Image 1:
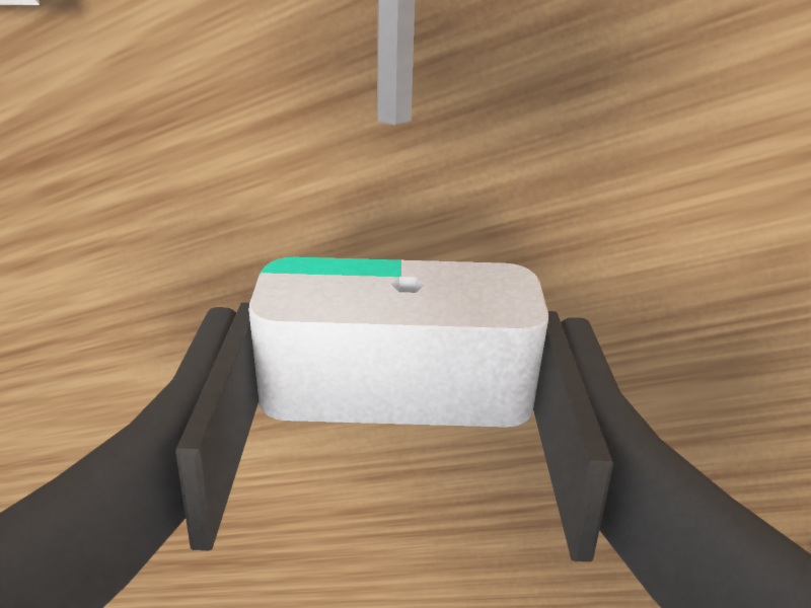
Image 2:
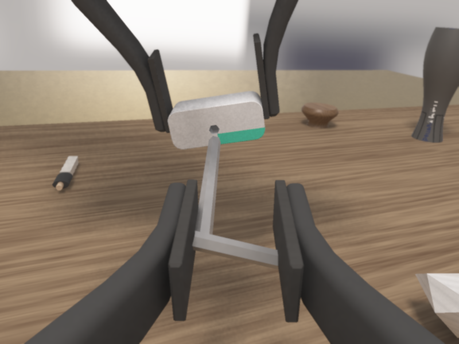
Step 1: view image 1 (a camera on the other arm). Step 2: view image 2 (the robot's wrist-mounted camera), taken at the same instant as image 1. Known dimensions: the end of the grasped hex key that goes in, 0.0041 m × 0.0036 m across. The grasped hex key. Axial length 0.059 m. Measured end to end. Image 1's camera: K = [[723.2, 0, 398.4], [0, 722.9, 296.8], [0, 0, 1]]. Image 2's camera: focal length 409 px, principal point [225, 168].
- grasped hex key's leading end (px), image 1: [393, 120]
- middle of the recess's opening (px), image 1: [407, 284]
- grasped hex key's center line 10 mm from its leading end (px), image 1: [395, 24]
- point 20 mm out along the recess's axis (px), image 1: [413, 140]
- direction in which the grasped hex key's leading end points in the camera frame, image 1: [-0.02, 0.86, 0.51]
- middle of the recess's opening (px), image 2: [214, 129]
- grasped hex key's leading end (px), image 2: [214, 141]
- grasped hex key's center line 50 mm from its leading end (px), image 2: [204, 225]
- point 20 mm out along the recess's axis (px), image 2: [210, 148]
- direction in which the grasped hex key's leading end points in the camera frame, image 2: [0.02, -0.45, 0.89]
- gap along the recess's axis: 23.7 mm
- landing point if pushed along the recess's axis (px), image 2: [218, 120]
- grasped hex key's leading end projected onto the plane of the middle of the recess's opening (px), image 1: [390, 299]
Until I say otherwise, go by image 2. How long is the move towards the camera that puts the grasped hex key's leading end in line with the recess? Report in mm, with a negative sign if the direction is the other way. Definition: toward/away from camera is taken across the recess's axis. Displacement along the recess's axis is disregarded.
-4.3
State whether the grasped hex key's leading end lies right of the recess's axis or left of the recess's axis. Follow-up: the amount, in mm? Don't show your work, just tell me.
right, 0.9 mm
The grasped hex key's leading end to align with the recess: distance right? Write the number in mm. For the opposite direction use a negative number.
-0.9
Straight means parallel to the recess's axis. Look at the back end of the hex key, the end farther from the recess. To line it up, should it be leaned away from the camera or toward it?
Toward it
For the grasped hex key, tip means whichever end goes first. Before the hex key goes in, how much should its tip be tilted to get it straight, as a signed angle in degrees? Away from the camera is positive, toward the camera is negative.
+2.4°
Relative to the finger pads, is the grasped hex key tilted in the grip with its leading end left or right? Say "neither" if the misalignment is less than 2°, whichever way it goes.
neither
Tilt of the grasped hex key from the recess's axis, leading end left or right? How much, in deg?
left, 1.0°
